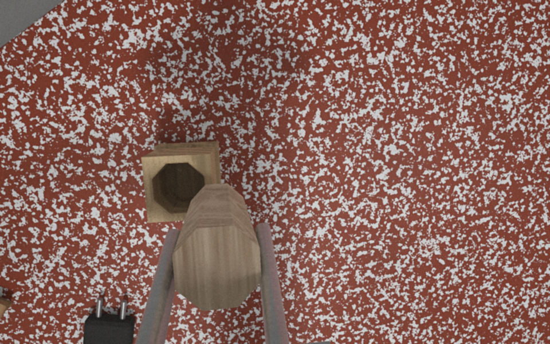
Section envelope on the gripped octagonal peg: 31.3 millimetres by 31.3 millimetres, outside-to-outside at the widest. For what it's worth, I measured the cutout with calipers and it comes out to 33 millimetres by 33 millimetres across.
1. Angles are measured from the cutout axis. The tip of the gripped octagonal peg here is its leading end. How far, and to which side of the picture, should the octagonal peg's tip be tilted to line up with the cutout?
3.1° to the right
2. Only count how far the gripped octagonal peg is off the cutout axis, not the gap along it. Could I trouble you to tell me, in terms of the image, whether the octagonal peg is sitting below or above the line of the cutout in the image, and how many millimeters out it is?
Below, 9.8 mm
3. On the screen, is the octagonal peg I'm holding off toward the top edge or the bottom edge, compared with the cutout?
bottom
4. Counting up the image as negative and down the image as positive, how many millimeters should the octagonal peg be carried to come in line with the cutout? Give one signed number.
-9.8 mm
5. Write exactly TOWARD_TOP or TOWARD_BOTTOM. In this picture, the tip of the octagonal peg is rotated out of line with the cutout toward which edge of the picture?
TOWARD_BOTTOM
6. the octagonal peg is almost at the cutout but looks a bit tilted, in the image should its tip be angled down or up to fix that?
its tip should be angled up.
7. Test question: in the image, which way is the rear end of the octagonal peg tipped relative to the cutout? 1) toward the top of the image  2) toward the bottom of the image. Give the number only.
1
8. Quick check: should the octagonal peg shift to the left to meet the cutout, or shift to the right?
It should shift to the left.
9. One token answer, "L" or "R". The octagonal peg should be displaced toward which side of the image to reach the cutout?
L
